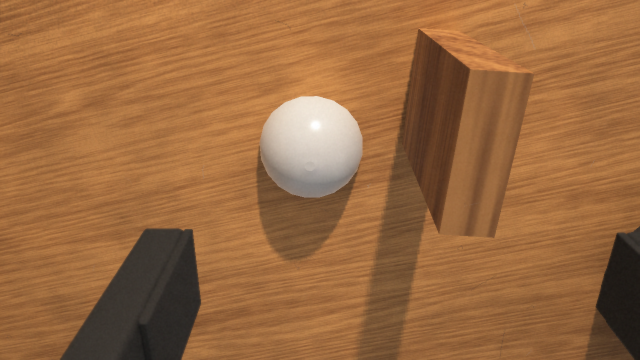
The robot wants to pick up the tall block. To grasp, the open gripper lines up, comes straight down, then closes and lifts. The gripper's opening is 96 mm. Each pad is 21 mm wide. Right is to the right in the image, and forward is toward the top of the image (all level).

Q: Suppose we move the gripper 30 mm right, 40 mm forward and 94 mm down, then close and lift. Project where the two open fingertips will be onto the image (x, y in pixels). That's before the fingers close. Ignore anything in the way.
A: (323, 34) and (581, 36)

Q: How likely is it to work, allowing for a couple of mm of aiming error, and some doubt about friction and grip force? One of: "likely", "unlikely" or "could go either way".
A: likely

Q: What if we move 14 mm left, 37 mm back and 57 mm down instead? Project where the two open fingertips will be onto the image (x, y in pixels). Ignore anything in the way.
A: (204, 262) and (463, 265)
